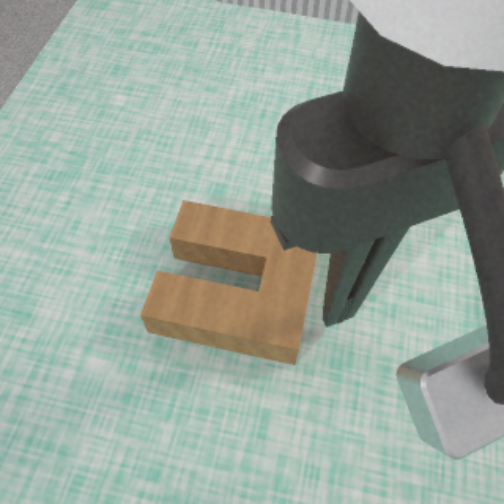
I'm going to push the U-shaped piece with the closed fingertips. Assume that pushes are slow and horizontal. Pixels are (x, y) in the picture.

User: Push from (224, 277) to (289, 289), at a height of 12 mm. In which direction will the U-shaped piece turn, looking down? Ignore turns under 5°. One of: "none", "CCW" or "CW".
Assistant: none
